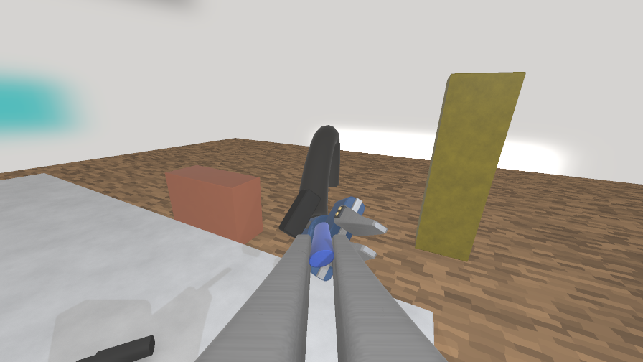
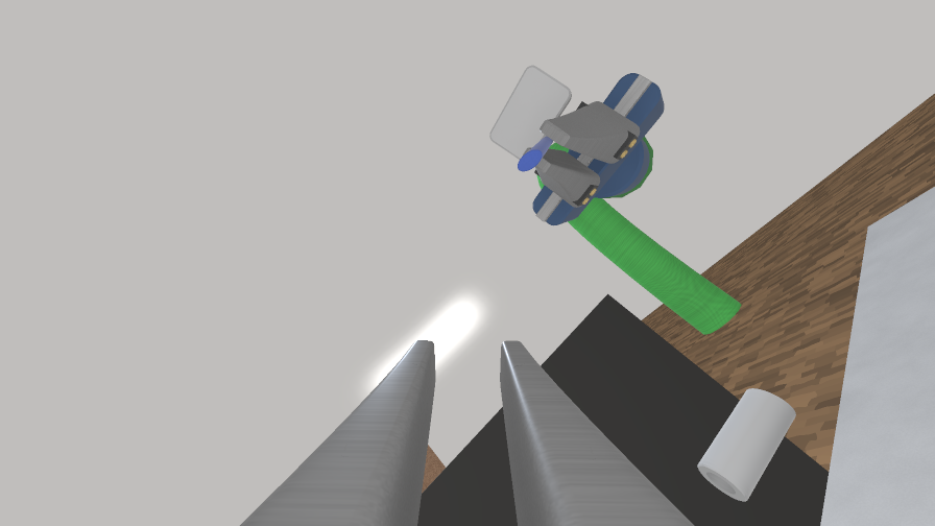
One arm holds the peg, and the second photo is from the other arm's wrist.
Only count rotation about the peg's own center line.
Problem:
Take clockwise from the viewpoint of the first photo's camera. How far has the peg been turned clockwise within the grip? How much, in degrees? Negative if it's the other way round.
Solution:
-20

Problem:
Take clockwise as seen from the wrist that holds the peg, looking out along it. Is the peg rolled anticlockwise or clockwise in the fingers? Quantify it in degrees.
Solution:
20 deg anticlockwise

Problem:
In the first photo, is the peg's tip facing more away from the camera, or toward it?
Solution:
Away

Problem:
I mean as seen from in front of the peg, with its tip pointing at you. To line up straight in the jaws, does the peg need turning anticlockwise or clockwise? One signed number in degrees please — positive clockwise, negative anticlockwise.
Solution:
-20

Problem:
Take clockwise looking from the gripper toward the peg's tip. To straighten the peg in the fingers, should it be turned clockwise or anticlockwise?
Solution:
Clockwise
